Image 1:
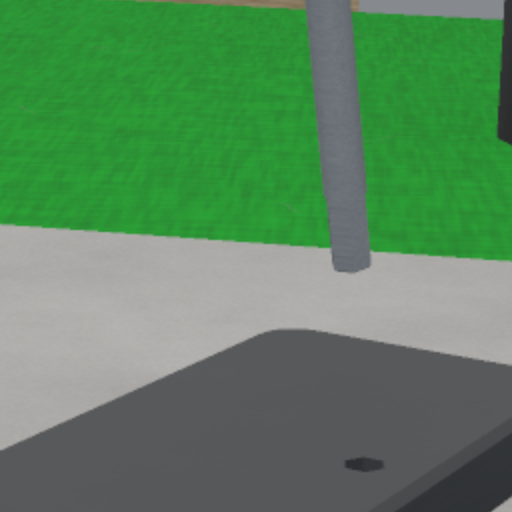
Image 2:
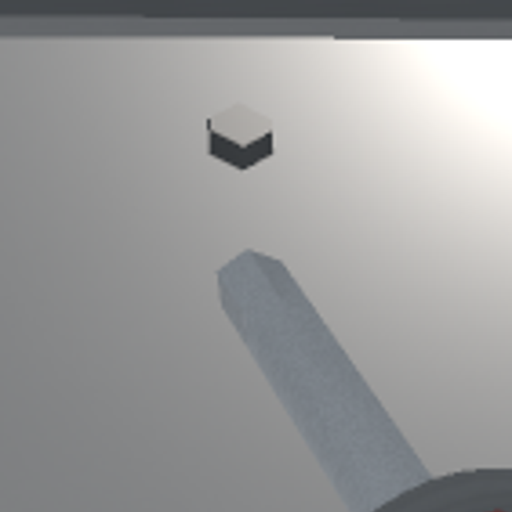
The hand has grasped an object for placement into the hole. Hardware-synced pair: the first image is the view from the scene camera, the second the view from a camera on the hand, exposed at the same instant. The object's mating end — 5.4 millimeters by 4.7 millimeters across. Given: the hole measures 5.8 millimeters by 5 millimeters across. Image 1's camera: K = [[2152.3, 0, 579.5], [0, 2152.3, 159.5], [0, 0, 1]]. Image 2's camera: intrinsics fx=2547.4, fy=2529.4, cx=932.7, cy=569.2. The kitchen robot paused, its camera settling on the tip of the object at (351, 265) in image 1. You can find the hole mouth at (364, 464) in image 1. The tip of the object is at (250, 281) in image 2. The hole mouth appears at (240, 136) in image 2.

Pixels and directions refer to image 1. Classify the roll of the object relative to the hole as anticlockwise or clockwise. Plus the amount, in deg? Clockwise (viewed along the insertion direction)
4 degrees anticlockwise
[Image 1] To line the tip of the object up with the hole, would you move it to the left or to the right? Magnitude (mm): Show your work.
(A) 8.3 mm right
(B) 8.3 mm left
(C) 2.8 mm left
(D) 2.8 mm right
Tip at (351, 265), hole at (364, 464)
Gap along the axis ≈ 26.0 mm
Pushed straight in, it lands at (342, 462)
Its miss has a component of 21.8 px to the left
Scale that way ≈ 7.88 px/mm
Offset = 21.8 / 7.88 = 2.8 mm
Answer: D
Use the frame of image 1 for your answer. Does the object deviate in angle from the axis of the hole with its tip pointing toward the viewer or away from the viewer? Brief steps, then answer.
If it were straight, the object would be seen about 76° from end-on
It's seen about 64° from end-on
Its back end leans 76 - 64 = 12° toward the viewer, so its tip points away from the viewer
Answer: away
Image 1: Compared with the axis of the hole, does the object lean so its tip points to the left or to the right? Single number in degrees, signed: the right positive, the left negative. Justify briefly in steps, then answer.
Tip at (351, 265)
30 mm back along its center line: (331, 40)
If it were straight, that would be at (362, 28)
The difference has a component of 30.1 px to the left
At about 8.3 px/mm, that's 30.1 / 8.3 = 3.6 mm
Its back end leans asin(3.6 / 30) = 7° that way, so its tip points to the right
Answer: 7
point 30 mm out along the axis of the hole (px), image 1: (375, 235)
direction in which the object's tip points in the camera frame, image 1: [0.04, 0.92, 0.39]
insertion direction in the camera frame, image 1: [-0.06, 0.98, 0.19]
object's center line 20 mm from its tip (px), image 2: (321, 389)
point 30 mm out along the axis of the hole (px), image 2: (235, 267)
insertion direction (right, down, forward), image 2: [-0.22, -0.45, 0.86]
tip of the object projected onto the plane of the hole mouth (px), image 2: (253, 168)
